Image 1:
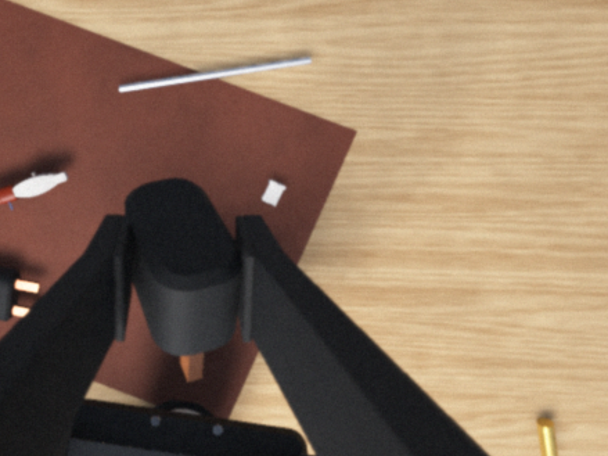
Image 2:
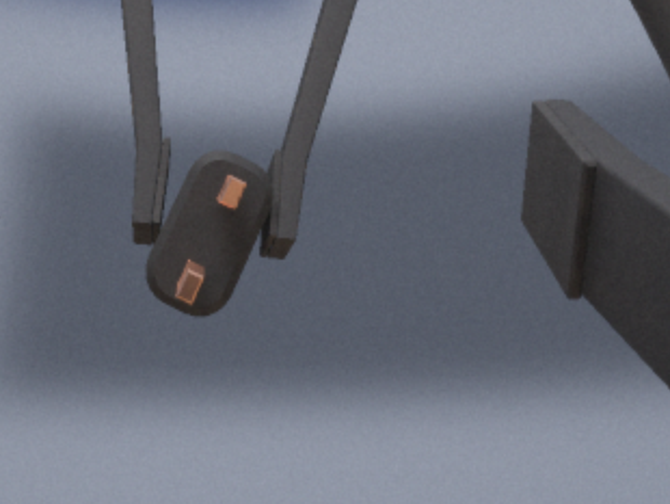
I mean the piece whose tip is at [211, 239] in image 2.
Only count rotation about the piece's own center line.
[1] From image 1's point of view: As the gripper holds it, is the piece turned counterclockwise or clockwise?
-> Counterclockwise
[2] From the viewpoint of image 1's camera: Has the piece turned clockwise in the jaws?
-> No
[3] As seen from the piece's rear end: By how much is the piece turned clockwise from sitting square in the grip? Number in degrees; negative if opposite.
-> -18.9
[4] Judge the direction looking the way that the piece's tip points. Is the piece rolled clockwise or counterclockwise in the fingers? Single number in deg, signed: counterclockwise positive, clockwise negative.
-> 18.9
